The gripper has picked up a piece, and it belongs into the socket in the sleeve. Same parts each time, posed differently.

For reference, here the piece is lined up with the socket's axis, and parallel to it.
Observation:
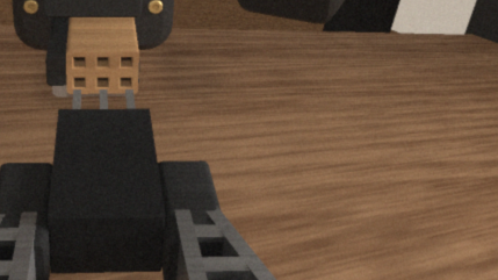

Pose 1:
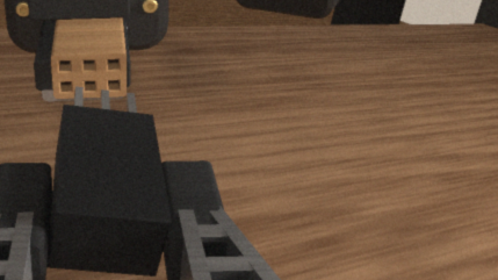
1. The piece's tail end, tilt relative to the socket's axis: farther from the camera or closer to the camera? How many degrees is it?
0°

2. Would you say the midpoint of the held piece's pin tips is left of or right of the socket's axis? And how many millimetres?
Right, 3 mm

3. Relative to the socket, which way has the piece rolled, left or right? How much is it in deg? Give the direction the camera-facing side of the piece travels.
Right, 11°

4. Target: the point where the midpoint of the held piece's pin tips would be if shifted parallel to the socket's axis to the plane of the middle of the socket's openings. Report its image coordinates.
(102, 81)

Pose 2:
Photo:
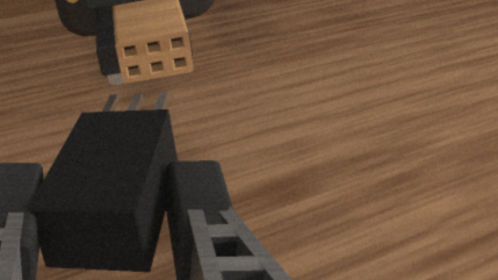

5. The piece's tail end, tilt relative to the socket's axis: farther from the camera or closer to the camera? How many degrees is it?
Closer, 7°

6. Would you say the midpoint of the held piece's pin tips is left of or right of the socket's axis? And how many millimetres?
Left, 4 mm

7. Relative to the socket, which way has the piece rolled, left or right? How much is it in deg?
Left, 2°

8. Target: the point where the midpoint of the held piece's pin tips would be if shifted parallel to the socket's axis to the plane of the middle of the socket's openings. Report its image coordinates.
(136, 71)

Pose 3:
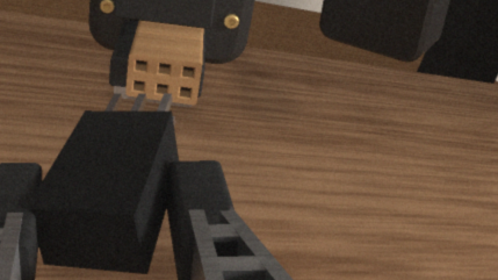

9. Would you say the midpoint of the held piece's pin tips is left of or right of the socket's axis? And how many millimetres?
Left, 3 mm

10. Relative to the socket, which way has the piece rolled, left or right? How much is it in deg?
Left, 14°

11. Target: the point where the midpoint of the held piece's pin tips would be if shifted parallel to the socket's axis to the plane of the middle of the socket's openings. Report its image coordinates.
(150, 78)

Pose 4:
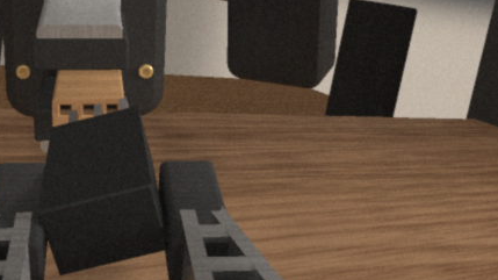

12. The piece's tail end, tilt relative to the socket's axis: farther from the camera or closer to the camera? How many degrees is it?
0°

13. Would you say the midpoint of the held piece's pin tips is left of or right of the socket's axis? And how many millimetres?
Right, 3 mm

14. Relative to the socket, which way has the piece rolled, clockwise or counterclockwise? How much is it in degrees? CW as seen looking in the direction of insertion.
Counterclockwise, 15°

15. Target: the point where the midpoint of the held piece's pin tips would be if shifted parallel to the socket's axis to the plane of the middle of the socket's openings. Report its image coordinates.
(101, 99)

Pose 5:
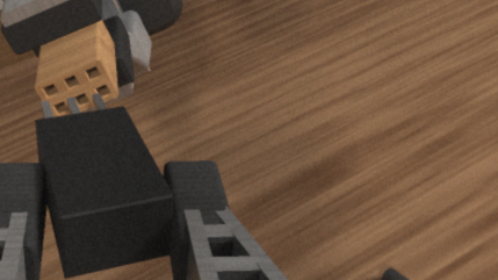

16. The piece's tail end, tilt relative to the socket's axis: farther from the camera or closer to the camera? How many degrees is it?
Closer, 6°

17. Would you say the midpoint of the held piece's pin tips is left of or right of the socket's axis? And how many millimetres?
Left, 1 mm

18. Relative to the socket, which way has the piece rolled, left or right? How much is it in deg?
Right, 24°

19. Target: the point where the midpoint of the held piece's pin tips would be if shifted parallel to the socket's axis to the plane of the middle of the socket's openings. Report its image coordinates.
(72, 82)

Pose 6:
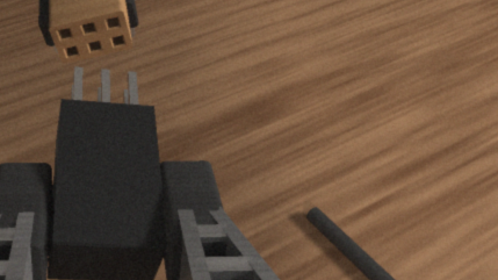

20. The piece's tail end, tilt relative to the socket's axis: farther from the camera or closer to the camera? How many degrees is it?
Farther, 3°

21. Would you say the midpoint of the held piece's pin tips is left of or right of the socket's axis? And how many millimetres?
Right, 2 mm

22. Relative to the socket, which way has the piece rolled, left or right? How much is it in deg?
Right, 21°

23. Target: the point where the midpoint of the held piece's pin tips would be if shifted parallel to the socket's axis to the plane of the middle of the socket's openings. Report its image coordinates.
(99, 39)

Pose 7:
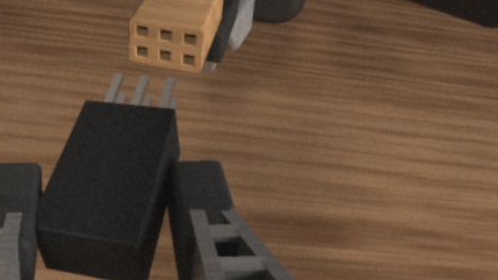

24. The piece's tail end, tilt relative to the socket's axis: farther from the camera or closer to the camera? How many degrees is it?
Farther, 5°

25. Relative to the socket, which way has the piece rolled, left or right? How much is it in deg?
Left, 5°

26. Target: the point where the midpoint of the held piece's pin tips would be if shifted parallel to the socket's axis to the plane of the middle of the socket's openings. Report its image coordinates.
(164, 53)
